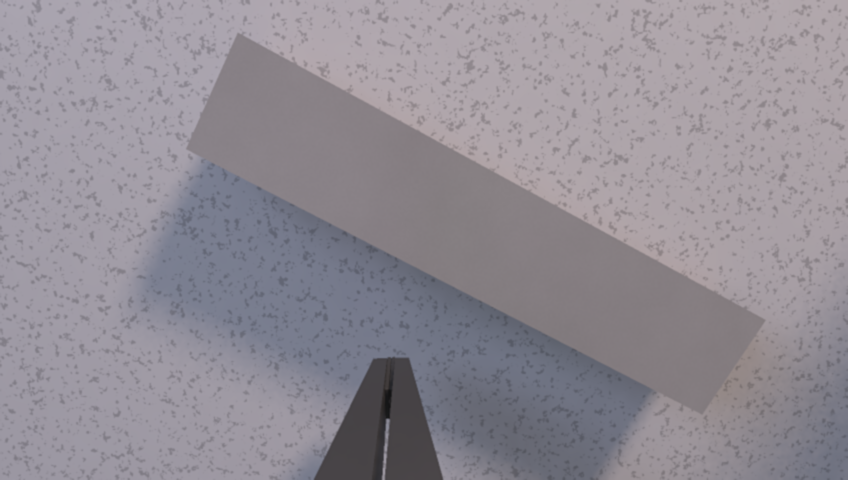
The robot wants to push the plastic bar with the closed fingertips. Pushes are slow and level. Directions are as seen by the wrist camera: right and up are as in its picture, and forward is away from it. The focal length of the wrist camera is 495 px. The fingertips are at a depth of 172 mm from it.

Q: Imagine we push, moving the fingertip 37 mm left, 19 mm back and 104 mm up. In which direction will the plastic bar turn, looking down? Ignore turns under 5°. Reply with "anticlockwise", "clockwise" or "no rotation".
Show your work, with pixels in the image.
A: The push goes from (392, 370) to (269, 50).
In the image, it goes mostly up.
The center of mass is at (481, 230). Projected to the push's height, it's at (484, 234).
The push's line passes left of the center of mass.
Pushing up, left of the center of mass, turns it clockwise.
Answer: clockwise
